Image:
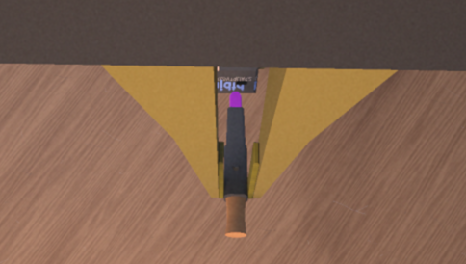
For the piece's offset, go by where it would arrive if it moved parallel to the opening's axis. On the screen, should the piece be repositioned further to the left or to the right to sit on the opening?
It should be repositioned further to the right.

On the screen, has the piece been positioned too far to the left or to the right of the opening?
It has been positioned too far to the left.

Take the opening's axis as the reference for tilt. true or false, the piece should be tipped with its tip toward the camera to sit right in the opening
false

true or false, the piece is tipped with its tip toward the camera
true

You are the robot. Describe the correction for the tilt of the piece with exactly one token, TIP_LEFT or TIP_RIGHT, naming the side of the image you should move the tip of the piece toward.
TIP_LEFT

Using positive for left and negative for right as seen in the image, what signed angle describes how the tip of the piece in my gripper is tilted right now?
-4.8°

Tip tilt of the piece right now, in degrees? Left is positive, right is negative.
-4.8°
